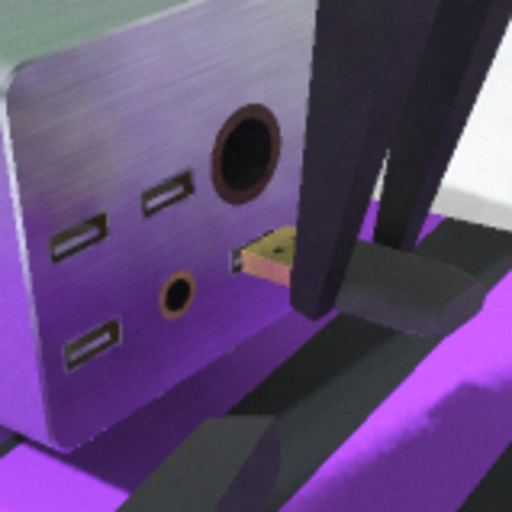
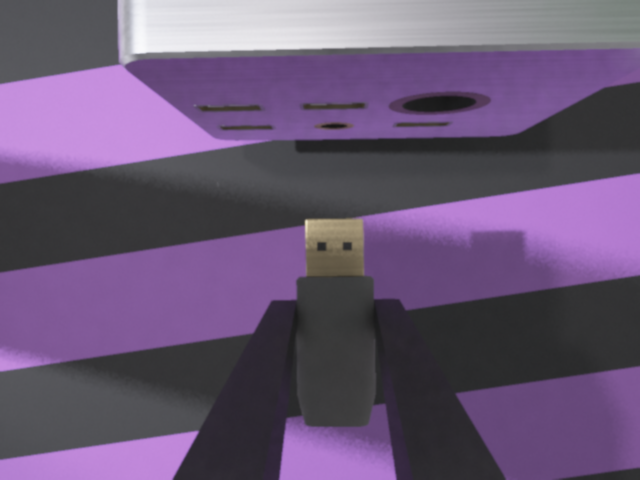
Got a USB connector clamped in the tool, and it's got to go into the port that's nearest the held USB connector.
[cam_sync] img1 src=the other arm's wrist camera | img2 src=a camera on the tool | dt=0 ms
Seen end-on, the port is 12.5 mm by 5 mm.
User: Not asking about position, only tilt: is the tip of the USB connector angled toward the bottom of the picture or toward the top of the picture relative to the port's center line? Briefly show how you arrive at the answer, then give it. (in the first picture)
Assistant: Tip at (264, 248)
30 mm back along its center line: (402, 290)
If it were straight, that would be at (402, 296)
The difference has a component of 5.7 px toward the top of the picture
At about 6.0 px/mm, that's 5.7 / 6.0 = 1.0 mm
Its tail end leans asin(1.0 / 30) = 2° that way, so its tip points toward the bottom of the picture
So: down
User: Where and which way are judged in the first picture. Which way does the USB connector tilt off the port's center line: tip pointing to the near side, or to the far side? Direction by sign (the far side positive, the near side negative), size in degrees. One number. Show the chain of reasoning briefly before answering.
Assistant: If it were straight, the USB connector would be seen about 53° from end-on
It's seen about 52° from end-on
Its tail end leans 53 - 52 = 1° to the near side, so its tip points to the far side
So: +1
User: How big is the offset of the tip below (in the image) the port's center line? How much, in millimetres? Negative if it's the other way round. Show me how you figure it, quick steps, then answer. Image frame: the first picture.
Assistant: Tip at (264, 248), port at (168, 193)
Gap along the axis ≈ 22.9 mm
Pushed straight in, it lands at (168, 214)
Its miss has a component of 19.4 px toward the bottom of the picture
Scale that way ≈ 5.5 px/mm
Offset = 19.4 / 5.5 = 3.5 mm
So: +3.5
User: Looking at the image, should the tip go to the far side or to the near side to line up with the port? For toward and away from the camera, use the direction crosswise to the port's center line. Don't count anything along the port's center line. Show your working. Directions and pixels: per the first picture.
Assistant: The first picture: tip at (264, 248), port at (168, 193)
The second picture: tip at (334, 219), port at (333, 106)
Let g be the gap along the axis, d the offset away from the first picture's camera, and s the offset downward in the first picture
s ≈ 3.5 mm
In the first picture it looks 18.7 mm out along the axis: 0.76 g + 0.65 d - 0.01 s = 18.7
In the second picture it looks -0.3 mm across the axis (right is positive): 0.82 d - 0.57 s = -0.3
Solving: g = 22.9 mm, d = 2.1 mm
So: near side
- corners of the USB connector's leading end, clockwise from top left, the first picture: (240, 249), (286, 224), (288, 246), (243, 272)
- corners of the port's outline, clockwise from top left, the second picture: (302, 104), (365, 102), (364, 108), (303, 109)
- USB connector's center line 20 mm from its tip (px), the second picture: (335, 314)
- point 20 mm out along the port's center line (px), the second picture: (335, 204)
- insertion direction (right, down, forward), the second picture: [-0.01, -1.00, -0.01]
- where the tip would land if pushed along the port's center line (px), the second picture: (332, 110)
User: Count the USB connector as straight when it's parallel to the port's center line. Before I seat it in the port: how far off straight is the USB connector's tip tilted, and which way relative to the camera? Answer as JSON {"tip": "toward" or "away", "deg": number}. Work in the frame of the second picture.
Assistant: {"tip": "away", "deg": 2}
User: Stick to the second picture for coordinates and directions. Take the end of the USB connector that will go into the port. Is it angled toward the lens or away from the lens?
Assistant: Away from the lens
